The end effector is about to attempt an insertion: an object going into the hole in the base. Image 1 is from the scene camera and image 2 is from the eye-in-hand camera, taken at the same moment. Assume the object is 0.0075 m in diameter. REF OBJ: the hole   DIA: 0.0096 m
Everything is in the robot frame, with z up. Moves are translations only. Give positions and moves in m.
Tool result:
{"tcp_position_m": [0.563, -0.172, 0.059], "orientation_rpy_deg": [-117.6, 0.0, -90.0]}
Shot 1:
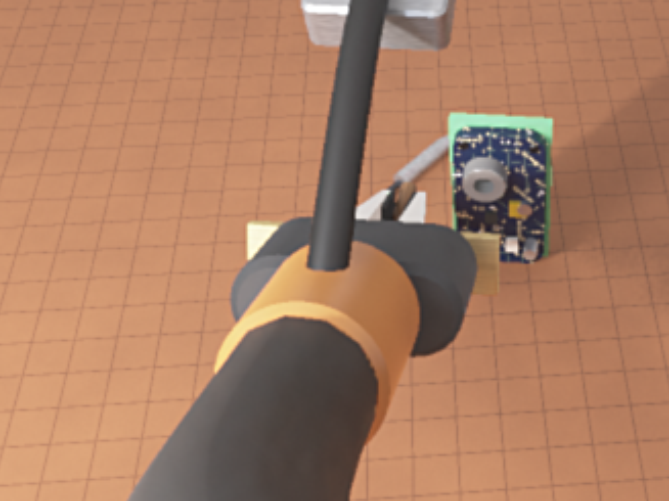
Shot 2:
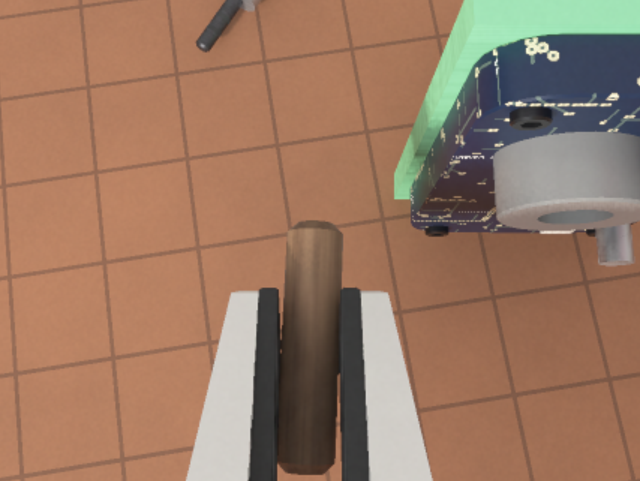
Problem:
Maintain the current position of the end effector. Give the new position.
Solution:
[0.563, -0.172, 0.059]
